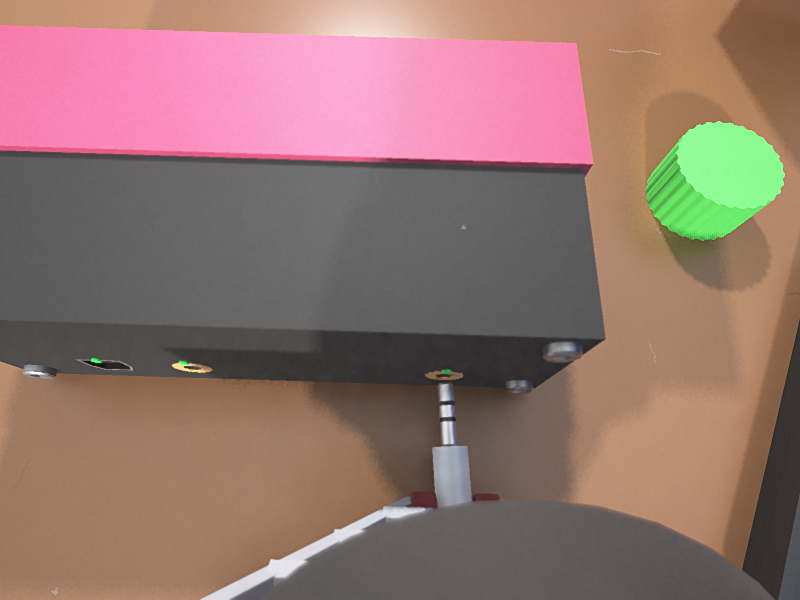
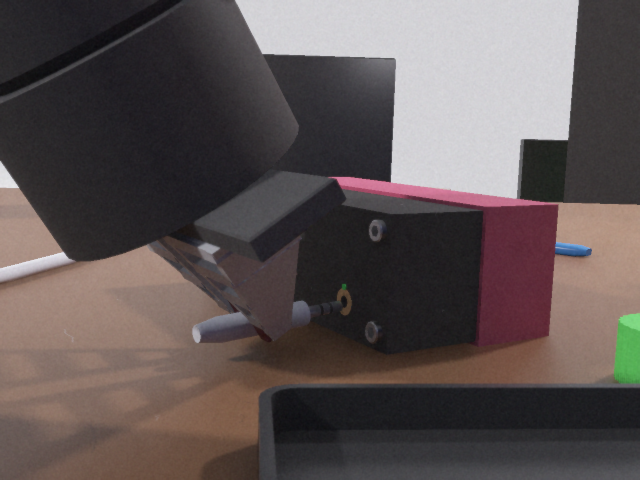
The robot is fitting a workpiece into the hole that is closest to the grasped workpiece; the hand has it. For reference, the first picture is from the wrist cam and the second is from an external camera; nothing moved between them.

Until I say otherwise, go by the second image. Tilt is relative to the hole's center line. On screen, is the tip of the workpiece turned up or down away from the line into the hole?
up
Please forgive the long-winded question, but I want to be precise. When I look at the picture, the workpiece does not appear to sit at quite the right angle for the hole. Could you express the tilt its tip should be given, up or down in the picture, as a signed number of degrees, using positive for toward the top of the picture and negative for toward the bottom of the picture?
-4°
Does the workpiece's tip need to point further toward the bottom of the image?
Yes
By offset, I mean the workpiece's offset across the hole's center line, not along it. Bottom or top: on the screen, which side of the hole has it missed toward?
bottom
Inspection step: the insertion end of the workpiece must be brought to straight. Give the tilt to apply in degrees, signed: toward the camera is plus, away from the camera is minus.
3°
